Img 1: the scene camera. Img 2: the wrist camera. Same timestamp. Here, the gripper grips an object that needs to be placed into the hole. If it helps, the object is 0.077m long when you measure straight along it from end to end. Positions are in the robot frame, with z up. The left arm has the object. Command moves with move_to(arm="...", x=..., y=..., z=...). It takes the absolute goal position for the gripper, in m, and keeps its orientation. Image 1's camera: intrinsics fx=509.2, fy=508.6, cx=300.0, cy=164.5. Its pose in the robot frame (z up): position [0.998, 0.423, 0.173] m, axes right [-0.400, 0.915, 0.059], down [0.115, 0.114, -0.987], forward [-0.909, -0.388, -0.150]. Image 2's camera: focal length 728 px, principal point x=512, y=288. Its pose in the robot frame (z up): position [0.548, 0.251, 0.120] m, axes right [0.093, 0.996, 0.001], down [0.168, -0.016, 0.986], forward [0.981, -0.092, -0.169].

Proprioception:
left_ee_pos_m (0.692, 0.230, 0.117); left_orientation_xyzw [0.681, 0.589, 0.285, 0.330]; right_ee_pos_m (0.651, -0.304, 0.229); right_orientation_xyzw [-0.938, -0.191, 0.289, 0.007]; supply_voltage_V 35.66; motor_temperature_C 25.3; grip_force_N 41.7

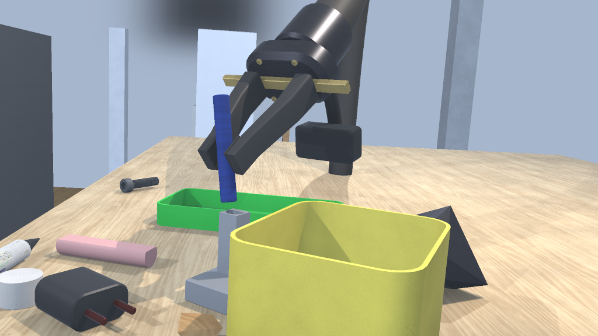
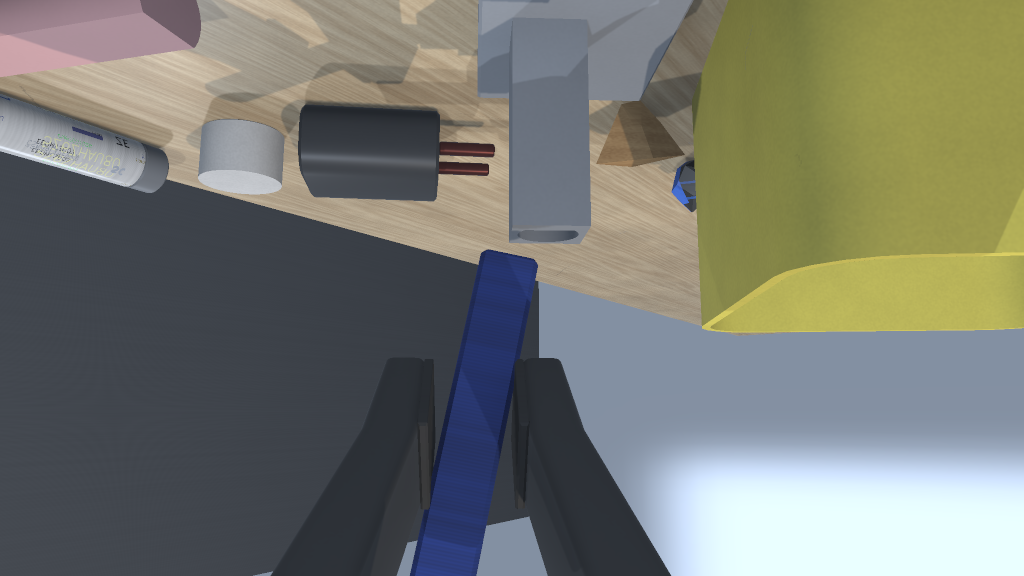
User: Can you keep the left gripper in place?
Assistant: move_to(arm="left", x=0.692, y=0.230, z=0.117)
